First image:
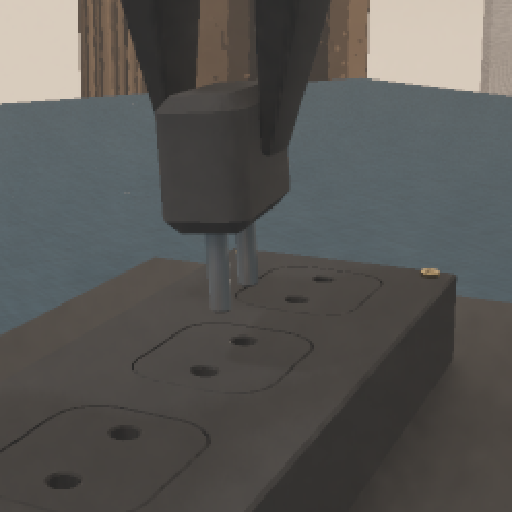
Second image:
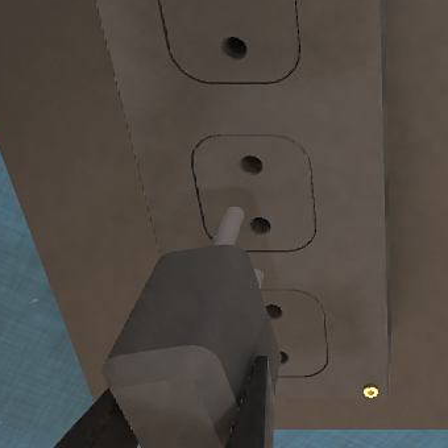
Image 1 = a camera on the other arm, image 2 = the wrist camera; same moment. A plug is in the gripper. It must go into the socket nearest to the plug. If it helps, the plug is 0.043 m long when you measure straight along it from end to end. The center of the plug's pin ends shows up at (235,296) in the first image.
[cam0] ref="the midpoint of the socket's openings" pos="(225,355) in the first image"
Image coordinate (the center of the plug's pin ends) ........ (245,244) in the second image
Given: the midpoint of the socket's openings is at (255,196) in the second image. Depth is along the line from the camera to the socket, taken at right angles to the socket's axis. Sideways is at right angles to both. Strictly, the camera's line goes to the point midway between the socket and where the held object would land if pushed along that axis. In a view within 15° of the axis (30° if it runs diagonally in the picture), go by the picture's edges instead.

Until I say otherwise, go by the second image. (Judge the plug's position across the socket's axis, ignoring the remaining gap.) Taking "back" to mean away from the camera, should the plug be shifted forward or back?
forward
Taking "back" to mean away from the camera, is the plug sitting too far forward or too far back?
too far back
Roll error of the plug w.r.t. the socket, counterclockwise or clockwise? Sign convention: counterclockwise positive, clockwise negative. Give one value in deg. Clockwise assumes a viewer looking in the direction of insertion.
7
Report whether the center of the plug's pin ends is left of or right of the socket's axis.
right
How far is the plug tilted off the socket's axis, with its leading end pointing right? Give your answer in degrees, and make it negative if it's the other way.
-4
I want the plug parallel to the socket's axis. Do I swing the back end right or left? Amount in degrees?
left, 4 degrees
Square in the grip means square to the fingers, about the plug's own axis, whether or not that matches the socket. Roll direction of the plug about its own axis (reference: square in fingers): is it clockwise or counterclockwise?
counterclockwise
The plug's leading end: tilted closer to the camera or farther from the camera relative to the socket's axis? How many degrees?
farther, 2 degrees
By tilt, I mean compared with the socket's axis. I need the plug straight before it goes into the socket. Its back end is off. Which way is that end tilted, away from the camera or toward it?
Toward the camera.
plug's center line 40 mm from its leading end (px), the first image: (222,101)
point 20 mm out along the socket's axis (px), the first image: (224,258)
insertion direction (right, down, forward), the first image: [0.02, 0.98, 0.19]
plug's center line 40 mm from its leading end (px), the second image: (187,425)
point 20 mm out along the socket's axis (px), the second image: (228,256)
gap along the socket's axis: 11 mm
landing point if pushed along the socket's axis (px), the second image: (258,213)
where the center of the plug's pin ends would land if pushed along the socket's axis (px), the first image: (235,346)
